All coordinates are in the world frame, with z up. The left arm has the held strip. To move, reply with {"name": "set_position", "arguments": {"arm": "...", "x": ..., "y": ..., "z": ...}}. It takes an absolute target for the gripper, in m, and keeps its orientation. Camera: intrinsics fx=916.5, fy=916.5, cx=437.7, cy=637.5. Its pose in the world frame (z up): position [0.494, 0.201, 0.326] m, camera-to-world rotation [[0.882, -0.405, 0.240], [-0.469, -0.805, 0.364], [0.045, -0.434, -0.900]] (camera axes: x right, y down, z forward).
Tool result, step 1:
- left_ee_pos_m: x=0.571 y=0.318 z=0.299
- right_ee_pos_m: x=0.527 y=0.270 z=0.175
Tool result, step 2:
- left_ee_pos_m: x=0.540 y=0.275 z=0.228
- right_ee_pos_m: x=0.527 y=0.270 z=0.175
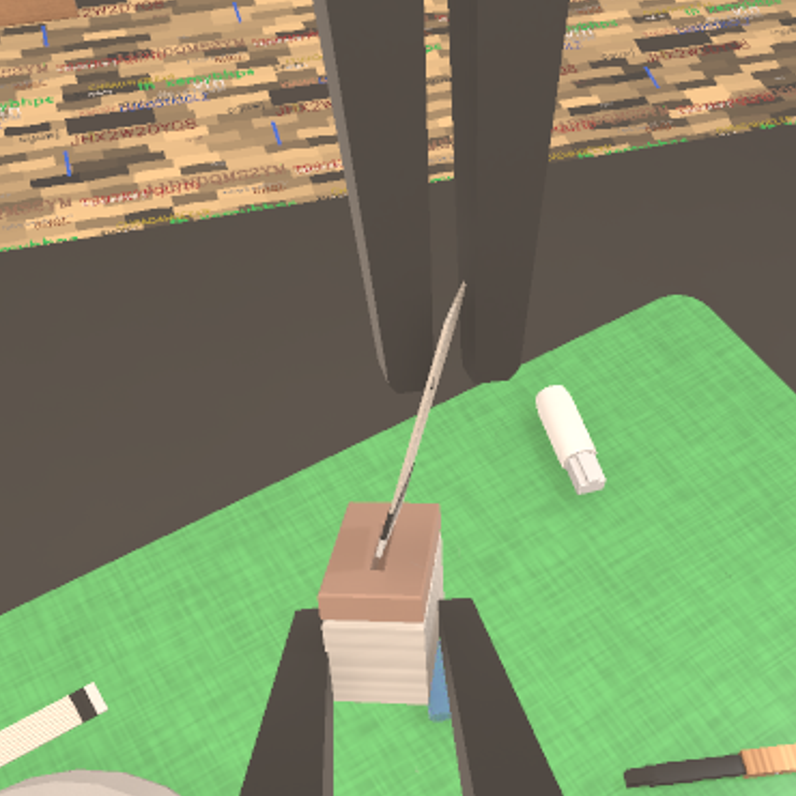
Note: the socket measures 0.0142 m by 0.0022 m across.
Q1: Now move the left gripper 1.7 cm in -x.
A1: {"name": "set_position", "arguments": {"arm": "left", "x": 0.523, "y": 0.275, "z": 0.228}}
